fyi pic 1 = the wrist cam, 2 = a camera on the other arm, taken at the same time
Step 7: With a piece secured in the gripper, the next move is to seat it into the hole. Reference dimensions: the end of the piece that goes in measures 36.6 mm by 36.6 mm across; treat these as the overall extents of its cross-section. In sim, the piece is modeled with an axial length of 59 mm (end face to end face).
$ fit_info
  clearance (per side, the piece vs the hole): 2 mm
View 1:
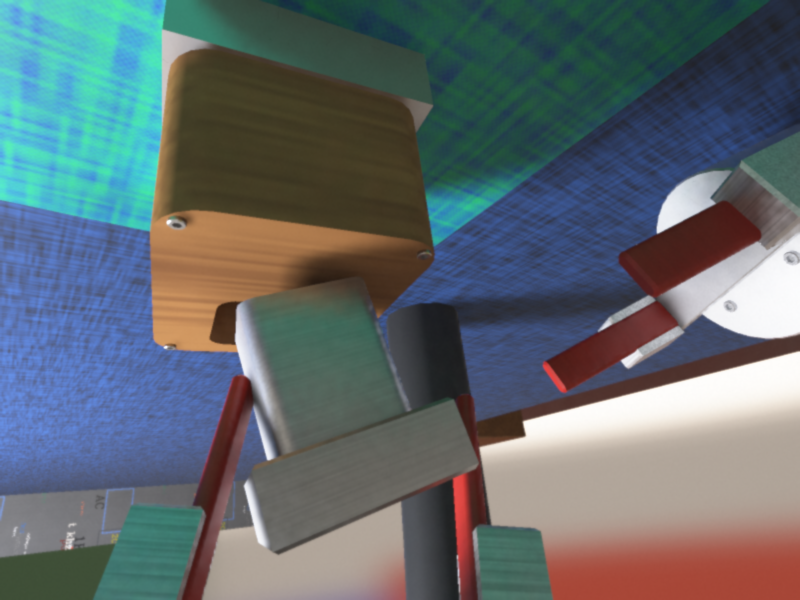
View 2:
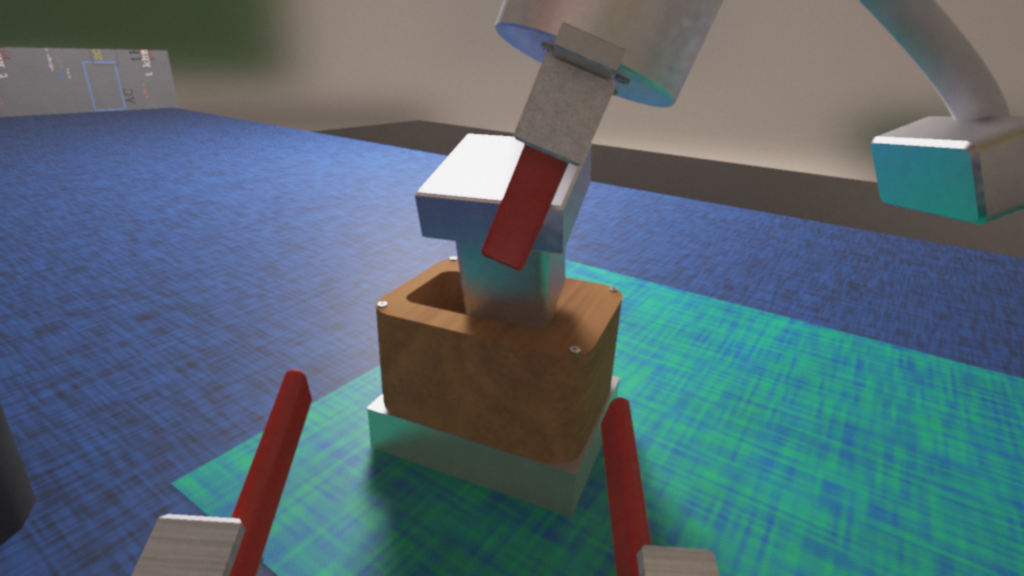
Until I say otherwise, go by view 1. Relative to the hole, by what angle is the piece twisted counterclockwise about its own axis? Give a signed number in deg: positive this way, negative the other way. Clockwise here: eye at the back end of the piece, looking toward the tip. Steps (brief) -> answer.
Across its tip, its midline runs from [236, 325] to [352, 299]
Matched to the hole, that would run from [236, 323] to [351, 301]
So it's rolled about 6° counterclockwise
Answer: 6
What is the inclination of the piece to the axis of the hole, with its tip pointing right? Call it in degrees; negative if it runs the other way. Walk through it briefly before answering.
Tip at [297, 311]
50 mm back along its center line: [349, 474]
If it were straight, that would be at [301, 486]
The difference has a component of 48.4 px right
At about 3.75 px/mm, that's 48.4 / 3.75 = 12.9 mm
Its back end leans asin(12.9 / 50) = 15° that way, so its tip points left
Answer: -15
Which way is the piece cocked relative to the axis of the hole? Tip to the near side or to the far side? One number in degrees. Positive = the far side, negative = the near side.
-2
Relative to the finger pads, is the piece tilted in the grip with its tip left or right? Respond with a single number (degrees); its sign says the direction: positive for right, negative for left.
-24
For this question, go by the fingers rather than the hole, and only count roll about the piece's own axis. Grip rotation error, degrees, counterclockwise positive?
-13°
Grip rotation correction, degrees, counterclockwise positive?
+13°
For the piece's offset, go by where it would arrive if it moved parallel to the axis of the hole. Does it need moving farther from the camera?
Yes.
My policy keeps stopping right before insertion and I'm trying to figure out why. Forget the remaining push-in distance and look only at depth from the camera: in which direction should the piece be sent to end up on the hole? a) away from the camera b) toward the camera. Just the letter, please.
a
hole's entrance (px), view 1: [273, 327]
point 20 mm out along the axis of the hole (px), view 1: [274, 382]
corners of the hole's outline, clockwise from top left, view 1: [218, 299], [346, 308], [314, 347], [207, 343]
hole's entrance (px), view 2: [463, 291]
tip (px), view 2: [516, 294]
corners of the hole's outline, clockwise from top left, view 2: [399, 299], [446, 269], [522, 284], [484, 319]
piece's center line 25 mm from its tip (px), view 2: [513, 245]
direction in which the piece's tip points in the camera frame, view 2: [0.05, 0.79, 0.62]
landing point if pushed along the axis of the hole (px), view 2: [516, 304]
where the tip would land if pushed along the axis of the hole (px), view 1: [297, 296]
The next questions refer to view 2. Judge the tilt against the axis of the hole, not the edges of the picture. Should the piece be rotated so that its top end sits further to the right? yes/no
yes
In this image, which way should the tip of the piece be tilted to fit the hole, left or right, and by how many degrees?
Left, 5 degrees
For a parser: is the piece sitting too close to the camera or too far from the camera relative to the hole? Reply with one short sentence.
It is too close to the camera.
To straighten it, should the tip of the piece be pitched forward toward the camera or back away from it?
The tip should be pitched forward toward the camera.
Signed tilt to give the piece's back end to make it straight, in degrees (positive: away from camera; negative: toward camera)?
+14°
